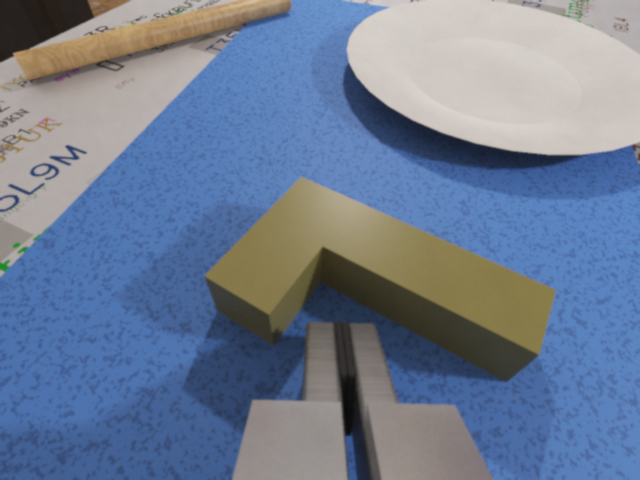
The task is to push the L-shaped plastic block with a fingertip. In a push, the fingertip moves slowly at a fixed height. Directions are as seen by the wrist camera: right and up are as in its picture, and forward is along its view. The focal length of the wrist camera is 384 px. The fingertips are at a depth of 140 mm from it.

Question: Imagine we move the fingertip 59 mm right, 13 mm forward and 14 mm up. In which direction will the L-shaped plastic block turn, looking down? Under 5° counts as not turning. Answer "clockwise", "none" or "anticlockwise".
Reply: anticlockwise
